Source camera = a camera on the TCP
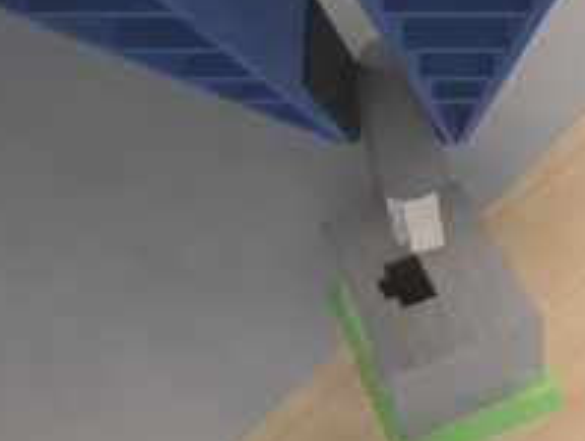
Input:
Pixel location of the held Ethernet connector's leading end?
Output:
(421, 230)
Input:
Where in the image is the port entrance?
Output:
(409, 280)
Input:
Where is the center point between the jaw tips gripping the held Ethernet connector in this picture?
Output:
(401, 107)
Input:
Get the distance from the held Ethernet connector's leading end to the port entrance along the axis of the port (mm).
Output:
1.0 mm
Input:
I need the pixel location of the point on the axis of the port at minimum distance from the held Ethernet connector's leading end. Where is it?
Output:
(408, 277)
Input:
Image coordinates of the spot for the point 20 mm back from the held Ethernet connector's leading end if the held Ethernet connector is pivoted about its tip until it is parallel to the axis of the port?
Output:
(408, 157)
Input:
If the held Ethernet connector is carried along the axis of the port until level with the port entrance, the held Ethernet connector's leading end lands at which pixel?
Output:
(422, 234)
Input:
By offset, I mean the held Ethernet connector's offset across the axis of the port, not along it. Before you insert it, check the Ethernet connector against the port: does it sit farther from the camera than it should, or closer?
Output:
Farther
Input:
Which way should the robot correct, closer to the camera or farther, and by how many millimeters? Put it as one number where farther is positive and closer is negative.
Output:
-11.9 mm
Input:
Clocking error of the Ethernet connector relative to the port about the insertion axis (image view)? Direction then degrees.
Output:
CW 6.1 deg
